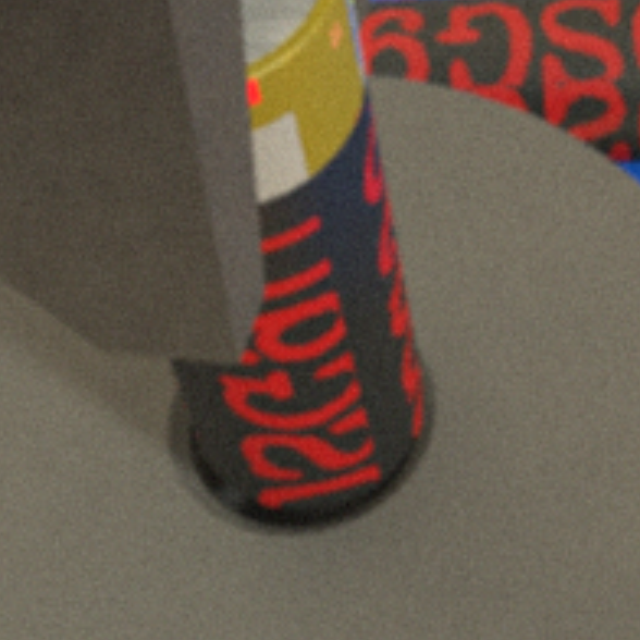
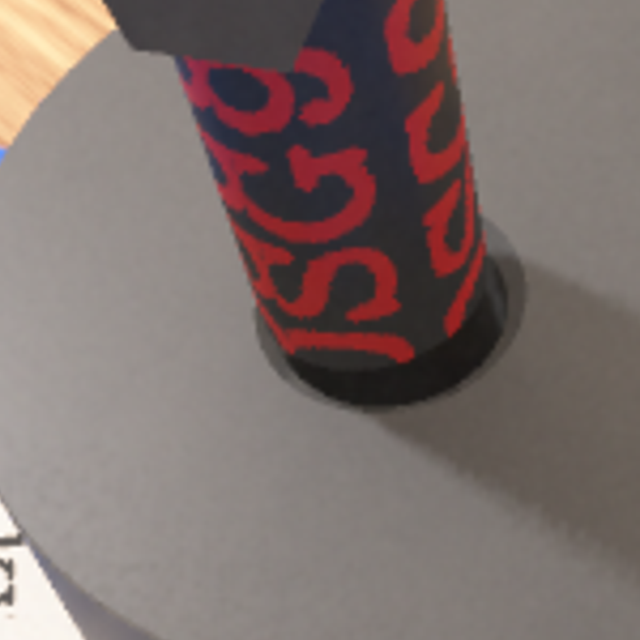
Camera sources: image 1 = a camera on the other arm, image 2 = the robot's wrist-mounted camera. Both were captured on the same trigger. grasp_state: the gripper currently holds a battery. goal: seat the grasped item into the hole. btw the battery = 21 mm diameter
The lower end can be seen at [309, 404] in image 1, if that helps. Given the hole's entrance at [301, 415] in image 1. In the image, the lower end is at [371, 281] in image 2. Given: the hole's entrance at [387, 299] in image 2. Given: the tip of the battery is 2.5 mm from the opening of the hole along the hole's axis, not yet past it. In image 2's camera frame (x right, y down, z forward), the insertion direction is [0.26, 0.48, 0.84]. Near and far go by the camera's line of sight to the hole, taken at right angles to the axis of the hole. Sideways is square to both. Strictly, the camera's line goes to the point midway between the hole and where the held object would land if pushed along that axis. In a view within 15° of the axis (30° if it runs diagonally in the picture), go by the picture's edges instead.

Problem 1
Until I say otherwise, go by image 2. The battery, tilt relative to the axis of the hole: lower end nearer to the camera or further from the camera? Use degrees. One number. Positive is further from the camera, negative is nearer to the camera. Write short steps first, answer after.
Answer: Lower end at [371, 281]
20 mm back along its center line: [331, 121]
If it were straight, that would be at [344, 133]
The difference has a component of 15.3 px further from the camera
At about 9.17 px/mm, that's 15.3 / 9.17 = 1.7 mm
Its top leans asin(1.7 / 20) = 5° that way, so its lower end points nearer to the camera
Final answer: -5
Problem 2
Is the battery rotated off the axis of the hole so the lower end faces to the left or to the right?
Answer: Right
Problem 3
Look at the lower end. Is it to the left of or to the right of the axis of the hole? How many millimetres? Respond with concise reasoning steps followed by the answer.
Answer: Lower end at [371, 281], hole at [387, 299]
Gap along the axis ≈ 2.5 mm
Pushed straight in, it lands at [374, 297]
Its miss has a component of 12.4 px to the left
Scale that way ≈ 11.02 px/mm
Offset = 12.4 / 11.02 = 1.1 mm
Final answer: 1.1 mm left
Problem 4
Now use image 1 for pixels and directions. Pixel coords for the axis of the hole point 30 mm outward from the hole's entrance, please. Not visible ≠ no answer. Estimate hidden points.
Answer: [240, 235]
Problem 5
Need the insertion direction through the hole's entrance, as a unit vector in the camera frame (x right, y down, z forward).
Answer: [0.06, 0.58, 0.81]
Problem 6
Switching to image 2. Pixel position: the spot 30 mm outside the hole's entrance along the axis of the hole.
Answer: [347, 69]
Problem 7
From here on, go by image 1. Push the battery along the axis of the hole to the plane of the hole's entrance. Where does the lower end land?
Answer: [314, 417]
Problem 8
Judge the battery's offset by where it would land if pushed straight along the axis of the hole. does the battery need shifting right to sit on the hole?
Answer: no
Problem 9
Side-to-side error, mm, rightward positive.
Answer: 1.0 mm
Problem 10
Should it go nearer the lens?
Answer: No
